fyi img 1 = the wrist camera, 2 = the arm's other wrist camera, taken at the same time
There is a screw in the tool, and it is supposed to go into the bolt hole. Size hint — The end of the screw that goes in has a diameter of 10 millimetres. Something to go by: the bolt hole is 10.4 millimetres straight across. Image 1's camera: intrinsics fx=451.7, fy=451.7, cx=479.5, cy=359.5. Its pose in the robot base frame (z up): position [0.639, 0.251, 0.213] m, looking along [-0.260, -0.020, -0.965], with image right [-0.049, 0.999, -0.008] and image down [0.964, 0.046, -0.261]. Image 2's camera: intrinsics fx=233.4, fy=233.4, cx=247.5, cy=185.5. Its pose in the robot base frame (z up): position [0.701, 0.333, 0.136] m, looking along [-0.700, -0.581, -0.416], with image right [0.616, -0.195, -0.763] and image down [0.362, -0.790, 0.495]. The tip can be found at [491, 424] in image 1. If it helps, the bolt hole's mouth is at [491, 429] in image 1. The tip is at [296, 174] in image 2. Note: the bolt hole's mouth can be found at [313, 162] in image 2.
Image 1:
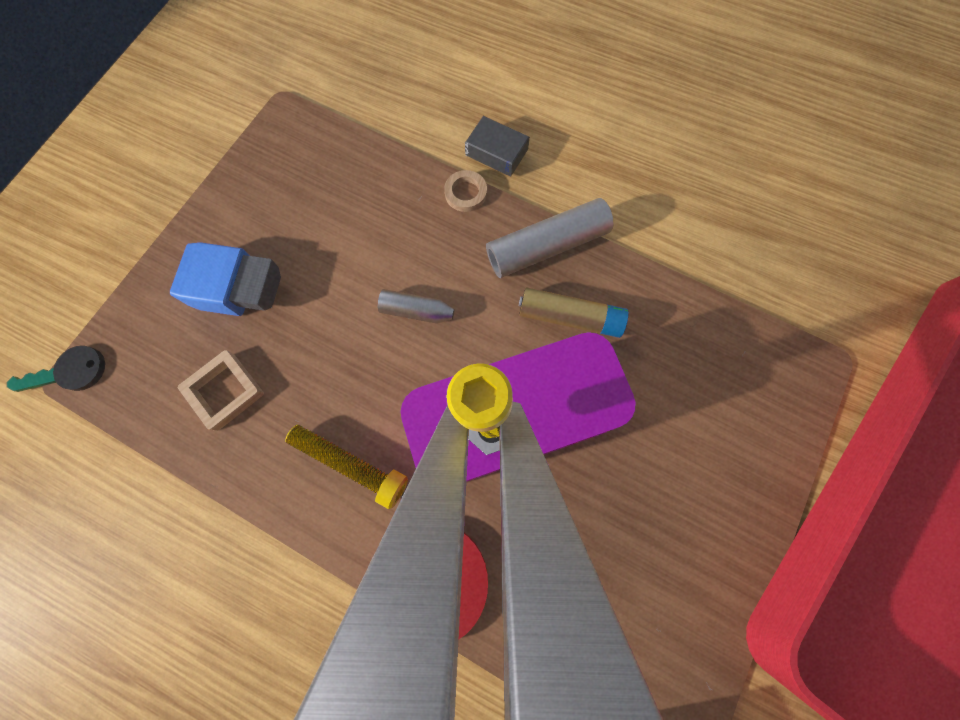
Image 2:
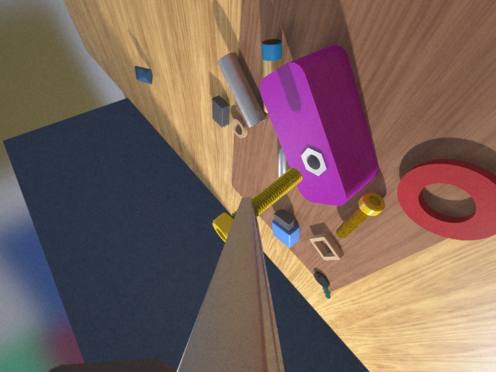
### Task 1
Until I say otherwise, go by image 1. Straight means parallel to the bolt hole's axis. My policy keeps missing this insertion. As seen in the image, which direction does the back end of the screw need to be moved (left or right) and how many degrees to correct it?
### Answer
Right, 4 degrees
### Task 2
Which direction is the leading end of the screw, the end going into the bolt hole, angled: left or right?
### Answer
right
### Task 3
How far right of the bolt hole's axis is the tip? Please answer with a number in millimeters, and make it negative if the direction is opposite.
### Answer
-0.1
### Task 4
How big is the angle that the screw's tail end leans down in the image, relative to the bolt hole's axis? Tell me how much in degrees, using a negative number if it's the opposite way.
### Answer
0
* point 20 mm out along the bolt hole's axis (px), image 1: [492, 422]
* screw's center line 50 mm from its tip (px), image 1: [481, 399]
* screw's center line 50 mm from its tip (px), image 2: [230, 226]
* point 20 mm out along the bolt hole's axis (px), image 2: [291, 177]
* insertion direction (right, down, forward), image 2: [0.76, -0.49, 0.42]
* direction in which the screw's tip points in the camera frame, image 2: [0.75, -0.55, 0.38]
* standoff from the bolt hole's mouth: 15.6 mm
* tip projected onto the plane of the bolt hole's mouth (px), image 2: [313, 162]
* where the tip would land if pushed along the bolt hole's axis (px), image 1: [490, 429]
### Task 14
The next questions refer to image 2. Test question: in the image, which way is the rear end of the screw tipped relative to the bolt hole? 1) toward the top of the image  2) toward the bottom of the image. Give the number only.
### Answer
2
